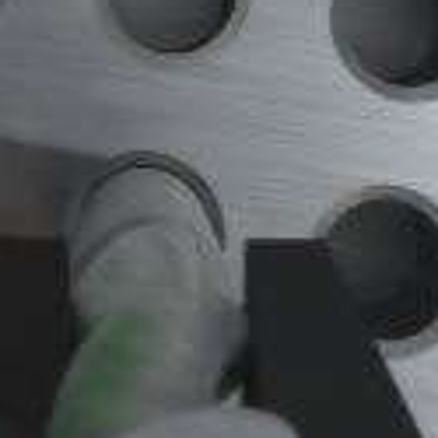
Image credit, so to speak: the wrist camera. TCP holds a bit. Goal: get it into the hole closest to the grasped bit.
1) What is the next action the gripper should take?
It's lined up and straight, so slide it straight in.
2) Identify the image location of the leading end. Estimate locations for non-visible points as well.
(144, 234)
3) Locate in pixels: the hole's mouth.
(143, 235)
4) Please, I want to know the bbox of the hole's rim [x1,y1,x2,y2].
[76, 165, 211, 307]
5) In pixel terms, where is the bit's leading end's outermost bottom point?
(144, 289)
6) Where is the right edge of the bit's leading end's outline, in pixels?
(195, 235)
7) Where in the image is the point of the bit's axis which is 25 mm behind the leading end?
(148, 273)
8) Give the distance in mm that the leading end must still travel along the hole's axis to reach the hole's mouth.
Hard to tell when looking along the axis: roughly 0 to 12 mm. A side view would settle it.
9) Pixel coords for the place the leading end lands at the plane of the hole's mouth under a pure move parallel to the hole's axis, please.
(143, 232)
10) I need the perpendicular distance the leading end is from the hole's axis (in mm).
0 mm
